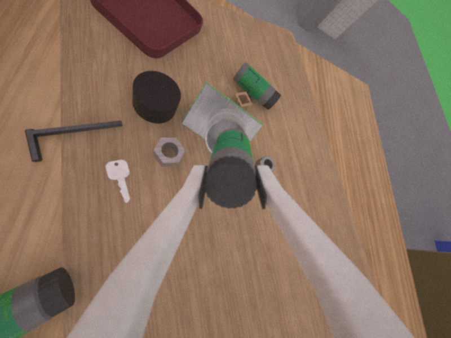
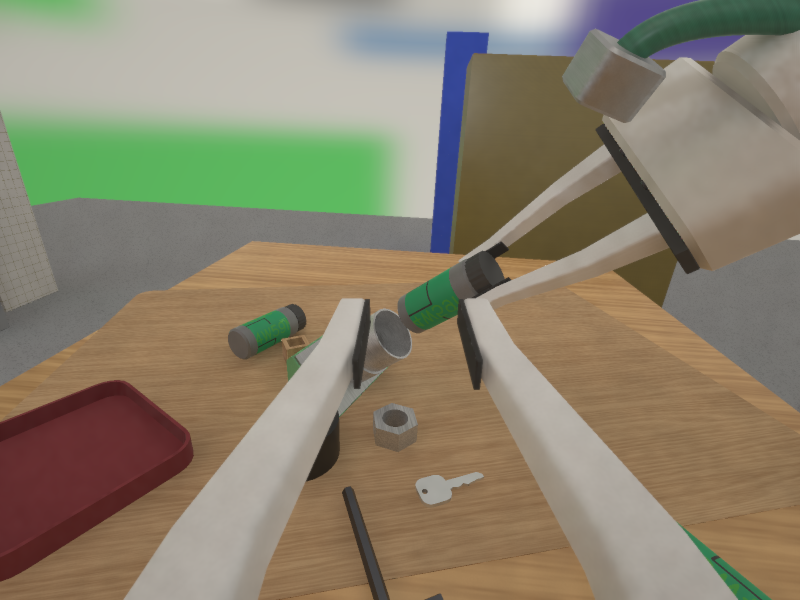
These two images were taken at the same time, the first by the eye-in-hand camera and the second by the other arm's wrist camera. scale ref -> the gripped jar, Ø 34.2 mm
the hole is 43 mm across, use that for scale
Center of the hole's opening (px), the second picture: (393, 333)

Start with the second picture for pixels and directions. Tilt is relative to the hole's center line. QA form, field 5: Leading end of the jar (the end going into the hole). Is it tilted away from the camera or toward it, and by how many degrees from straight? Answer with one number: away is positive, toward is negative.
2.2°

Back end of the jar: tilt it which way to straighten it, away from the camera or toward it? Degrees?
Away from the camera, 2.2°

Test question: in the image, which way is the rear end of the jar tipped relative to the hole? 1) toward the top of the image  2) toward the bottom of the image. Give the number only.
2

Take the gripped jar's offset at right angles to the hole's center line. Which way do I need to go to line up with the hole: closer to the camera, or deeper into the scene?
Closer to the camera.

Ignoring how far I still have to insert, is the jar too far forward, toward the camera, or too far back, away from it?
It's too far back.
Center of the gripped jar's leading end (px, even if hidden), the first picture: (232, 144)
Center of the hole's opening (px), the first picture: (226, 139)
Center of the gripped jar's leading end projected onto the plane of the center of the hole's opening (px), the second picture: (392, 325)
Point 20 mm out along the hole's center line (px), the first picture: (226, 145)
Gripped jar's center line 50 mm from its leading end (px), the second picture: (458, 289)
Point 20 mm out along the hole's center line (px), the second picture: (410, 323)
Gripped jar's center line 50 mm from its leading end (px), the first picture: (231, 165)
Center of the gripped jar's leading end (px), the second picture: (410, 315)
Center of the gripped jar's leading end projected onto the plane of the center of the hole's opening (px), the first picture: (232, 137)
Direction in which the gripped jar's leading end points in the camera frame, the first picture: [0.06, -0.43, 0.90]
